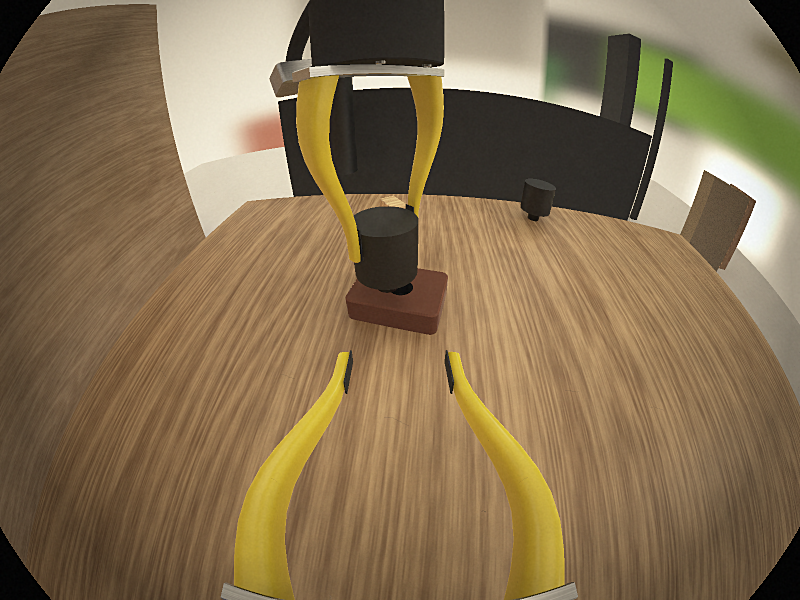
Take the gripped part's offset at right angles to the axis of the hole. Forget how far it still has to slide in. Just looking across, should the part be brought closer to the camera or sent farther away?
farther away
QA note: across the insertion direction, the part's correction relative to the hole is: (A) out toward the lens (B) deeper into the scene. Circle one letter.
B
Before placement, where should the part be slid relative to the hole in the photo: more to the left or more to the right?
It should be slid more to the right.
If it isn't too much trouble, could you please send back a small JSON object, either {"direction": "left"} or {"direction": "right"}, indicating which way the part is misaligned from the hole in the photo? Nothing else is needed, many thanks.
{"direction": "left"}
